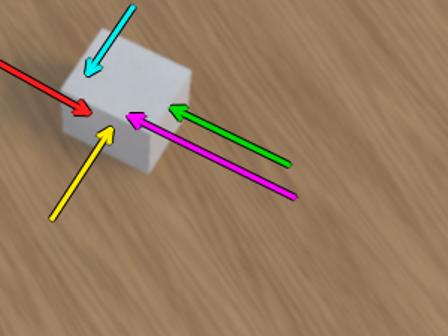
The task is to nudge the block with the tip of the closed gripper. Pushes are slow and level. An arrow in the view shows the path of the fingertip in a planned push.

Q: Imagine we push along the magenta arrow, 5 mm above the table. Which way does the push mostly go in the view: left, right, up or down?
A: left

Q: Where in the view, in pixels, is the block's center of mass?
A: [125, 101]

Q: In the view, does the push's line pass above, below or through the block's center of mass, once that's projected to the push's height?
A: Through it

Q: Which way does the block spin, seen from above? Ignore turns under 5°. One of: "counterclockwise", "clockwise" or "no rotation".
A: no rotation
